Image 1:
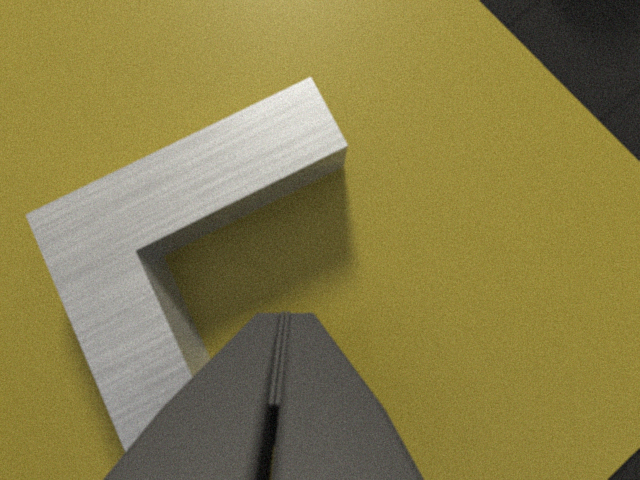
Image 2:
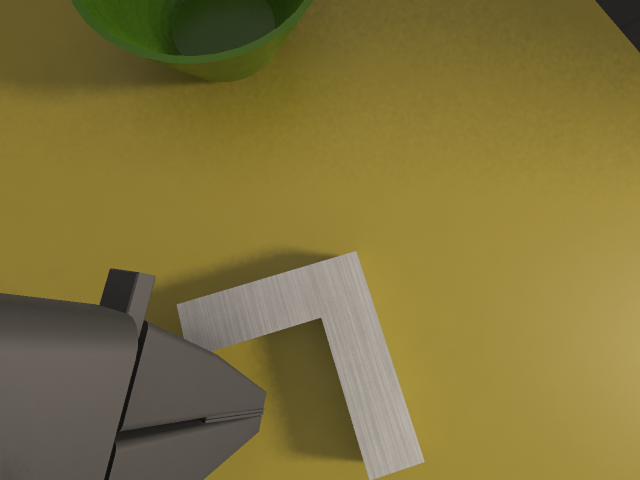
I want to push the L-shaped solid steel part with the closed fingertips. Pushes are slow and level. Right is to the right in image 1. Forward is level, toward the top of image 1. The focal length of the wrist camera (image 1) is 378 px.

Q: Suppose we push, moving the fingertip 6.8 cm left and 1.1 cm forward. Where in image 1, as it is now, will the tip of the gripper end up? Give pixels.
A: (50, 291)

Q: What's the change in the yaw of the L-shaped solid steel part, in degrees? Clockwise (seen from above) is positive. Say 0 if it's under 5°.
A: 48
